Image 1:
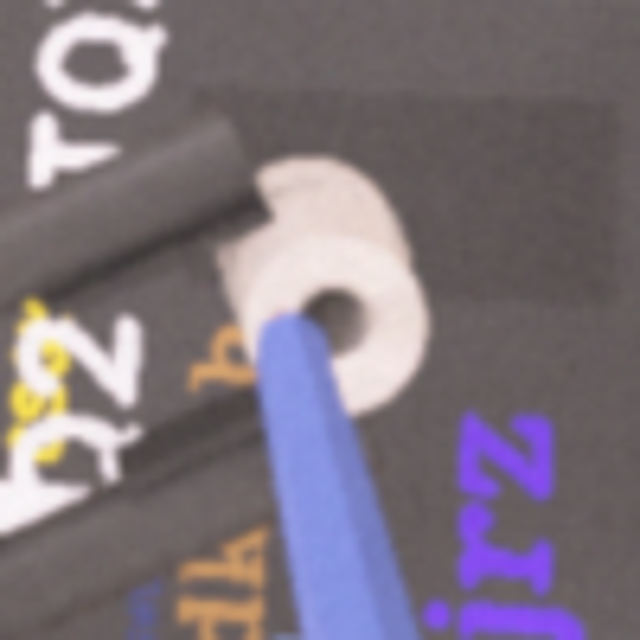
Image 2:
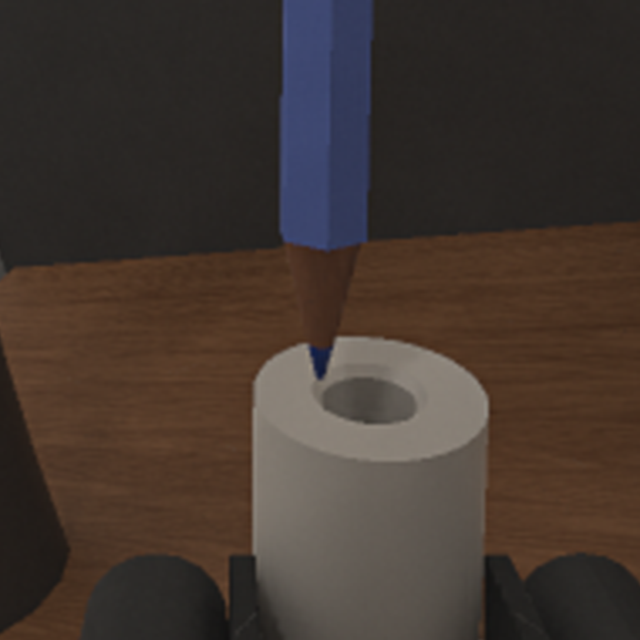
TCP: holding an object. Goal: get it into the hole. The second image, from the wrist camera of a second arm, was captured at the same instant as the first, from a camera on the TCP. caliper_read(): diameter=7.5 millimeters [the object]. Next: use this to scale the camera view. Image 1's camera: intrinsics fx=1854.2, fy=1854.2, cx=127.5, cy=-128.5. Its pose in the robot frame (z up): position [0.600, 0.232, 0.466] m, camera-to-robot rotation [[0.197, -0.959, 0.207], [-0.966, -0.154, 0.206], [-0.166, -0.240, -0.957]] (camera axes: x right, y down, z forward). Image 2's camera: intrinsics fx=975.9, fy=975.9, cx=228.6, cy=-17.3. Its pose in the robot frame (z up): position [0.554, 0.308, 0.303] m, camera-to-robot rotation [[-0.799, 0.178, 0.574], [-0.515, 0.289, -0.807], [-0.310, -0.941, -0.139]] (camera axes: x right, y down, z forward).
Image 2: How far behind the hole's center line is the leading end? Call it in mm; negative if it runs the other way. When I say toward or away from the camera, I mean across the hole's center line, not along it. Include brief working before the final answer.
Image 2: leading end at [320, 377], hole at [369, 391]
Image 1: leading end at [280, 312], hole at [335, 324]
Let g be the gap along the axis, d the offset away from image 2's camera, and s the offset to the right in image 2
s ≈ -4.1 mm
In image 2 it looks 0.8 mm out along the axis: 0.87 g + 0.48 d + 0.01 s = 0.8
In image 1 it looks -5.1 mm across the axis (right is positive): 1.0 d - 0.06 s = -5.1
Solving: g = 3.9 mm, d = -5.3 mm
=> -5.3
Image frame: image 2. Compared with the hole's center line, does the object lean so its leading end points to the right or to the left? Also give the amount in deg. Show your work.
Leading end at [320, 377]
20 mm back along its center line: [324, 135]
If it were straight, that would be at [324, 135]
The difference has a component of 0.0 px to the right
At about 12.81 px/mm, that's 0.0 / 12.81 = 0.0 mm
Its back end leans asin(0.0 / 20) = 0° that way
=> 0 degrees
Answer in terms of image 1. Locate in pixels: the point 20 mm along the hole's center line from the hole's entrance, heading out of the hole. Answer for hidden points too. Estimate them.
[354, 381]
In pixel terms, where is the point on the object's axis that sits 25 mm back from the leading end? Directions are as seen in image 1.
[298, 385]
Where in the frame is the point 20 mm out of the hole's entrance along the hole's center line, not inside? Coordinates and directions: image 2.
[374, 166]
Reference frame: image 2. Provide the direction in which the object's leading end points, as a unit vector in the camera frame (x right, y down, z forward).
[-0.01, 0.99, 0.11]
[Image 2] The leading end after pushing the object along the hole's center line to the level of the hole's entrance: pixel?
[319, 423]
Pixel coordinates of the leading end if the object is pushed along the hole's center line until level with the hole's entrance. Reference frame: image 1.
[278, 302]
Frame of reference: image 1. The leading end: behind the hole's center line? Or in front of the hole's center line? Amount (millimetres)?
4.2 mm in front
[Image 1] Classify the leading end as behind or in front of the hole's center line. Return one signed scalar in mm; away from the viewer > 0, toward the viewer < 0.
-4.2
